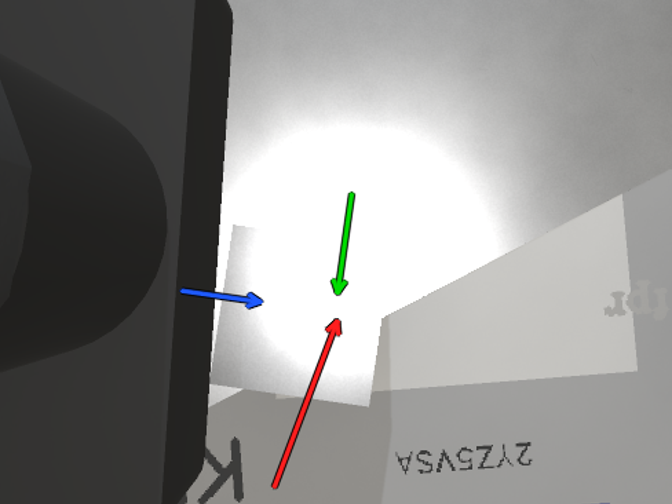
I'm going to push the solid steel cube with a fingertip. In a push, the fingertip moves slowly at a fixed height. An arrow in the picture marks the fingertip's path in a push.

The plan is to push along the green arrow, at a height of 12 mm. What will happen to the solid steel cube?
It slides, and turns clockwise by about 15° (seen from above).
